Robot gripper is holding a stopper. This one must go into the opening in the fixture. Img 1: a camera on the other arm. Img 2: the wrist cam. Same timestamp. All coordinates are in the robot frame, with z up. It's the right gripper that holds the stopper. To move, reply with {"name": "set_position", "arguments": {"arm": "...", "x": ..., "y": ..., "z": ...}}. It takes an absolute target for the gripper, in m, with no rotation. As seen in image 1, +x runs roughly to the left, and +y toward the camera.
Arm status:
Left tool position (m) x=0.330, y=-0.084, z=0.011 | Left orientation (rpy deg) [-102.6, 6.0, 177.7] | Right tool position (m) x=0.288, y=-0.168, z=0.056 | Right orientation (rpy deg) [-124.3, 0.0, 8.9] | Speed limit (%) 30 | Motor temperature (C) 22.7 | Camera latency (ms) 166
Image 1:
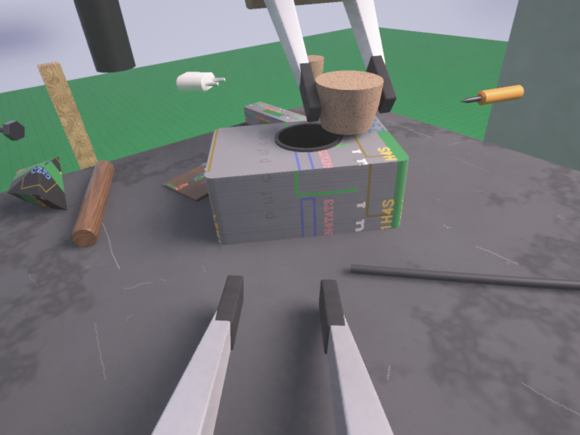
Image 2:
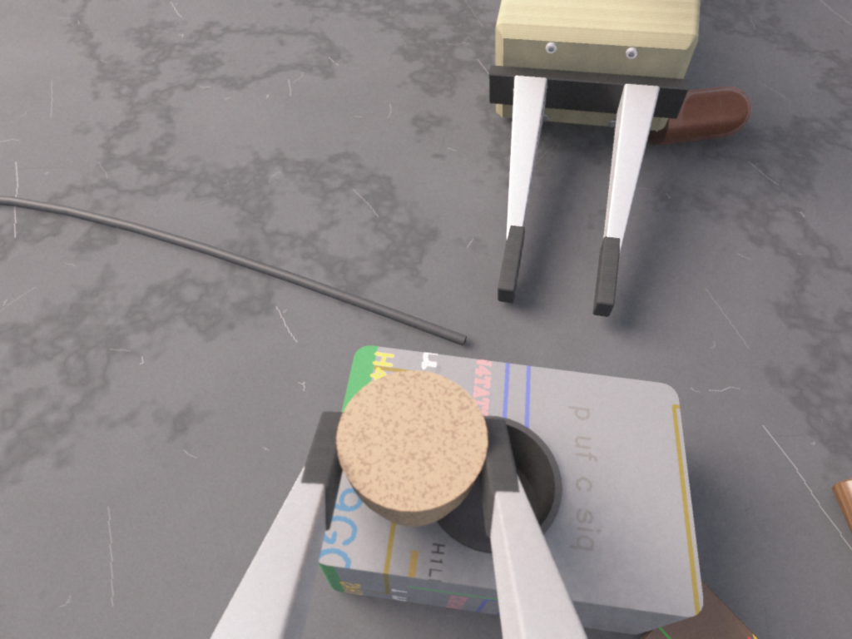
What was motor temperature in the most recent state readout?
22.7 C
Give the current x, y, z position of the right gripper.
x=0.288, y=-0.168, z=0.056
